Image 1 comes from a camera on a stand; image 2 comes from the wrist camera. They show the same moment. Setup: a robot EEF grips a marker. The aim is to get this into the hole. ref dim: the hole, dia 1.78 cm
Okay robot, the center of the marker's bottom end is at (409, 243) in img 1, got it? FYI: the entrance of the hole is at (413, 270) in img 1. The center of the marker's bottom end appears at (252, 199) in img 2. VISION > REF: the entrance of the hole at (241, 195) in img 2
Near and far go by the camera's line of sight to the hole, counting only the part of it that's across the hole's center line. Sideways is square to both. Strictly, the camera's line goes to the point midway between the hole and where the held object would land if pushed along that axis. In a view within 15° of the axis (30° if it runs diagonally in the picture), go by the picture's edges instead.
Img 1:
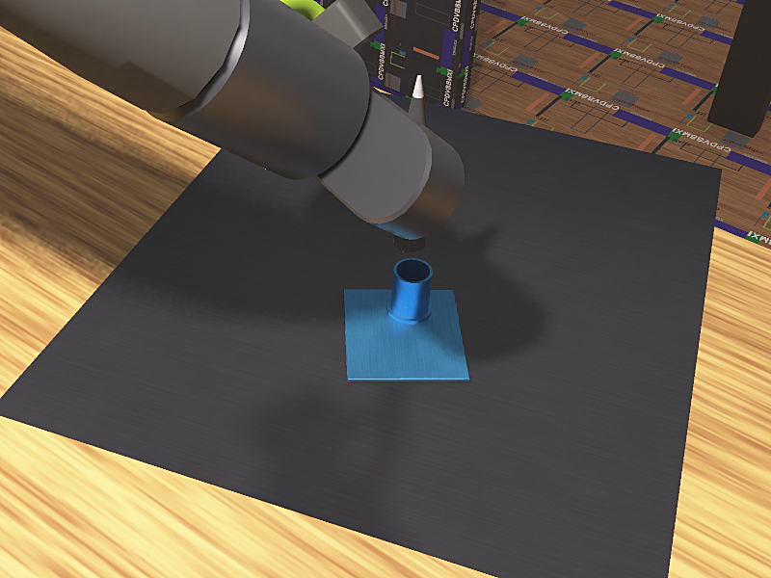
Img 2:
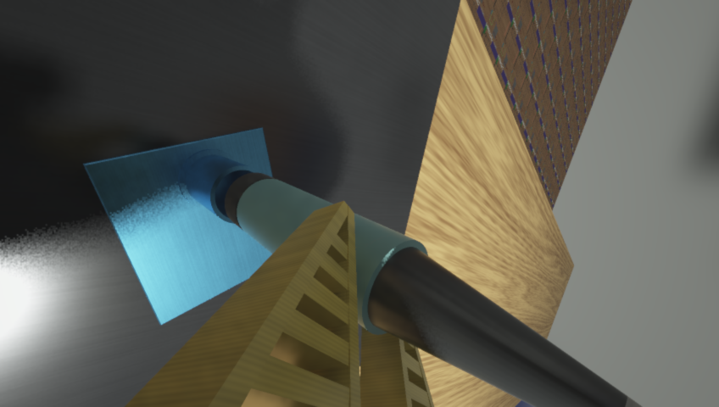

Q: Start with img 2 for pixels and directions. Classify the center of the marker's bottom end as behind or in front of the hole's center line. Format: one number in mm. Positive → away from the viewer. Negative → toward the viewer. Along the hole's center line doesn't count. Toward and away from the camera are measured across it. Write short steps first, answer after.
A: Img 2: leading end at (252, 199), hole at (241, 195)
Img 1: leading end at (409, 243), hole at (413, 270)
Let g be the gap along the axis, d the offset away from img 2's camera, and s the offset downward in img 2
s ≈ -0.4 mm
In img 2 it looks 3.4 mm out along the axis: 0.47 g + 0.88 d = 3.4
In img 1 it looks 13.6 mm out along the axis: 0.77 g - 0.39 d - 0.5 s = 13.6
Solving: g = 15.2 mm, d = -4.3 mm
Answer: -4.3

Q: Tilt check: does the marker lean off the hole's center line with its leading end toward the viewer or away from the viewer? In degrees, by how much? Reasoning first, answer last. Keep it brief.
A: If it were straight, the marker would be seen about 30° from end-on
It's seen about 29° from end-on
Its tail end leans 30 - 29 = 1° toward the viewer, so its leading end points away from the viewer
Answer: 1° away

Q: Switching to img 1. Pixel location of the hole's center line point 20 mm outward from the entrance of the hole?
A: (416, 240)

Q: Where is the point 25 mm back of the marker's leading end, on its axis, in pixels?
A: (412, 204)

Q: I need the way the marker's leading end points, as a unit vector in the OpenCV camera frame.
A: [-0.03, 0.75, 0.66]

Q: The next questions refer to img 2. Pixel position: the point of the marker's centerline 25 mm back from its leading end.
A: (297, 226)

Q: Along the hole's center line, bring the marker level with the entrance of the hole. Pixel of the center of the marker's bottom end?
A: (231, 188)

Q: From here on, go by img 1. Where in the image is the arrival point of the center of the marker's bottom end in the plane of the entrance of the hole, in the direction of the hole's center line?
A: (407, 266)

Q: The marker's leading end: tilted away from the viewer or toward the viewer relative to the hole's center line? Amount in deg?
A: 0°

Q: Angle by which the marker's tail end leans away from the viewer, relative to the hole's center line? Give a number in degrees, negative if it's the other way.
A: 0
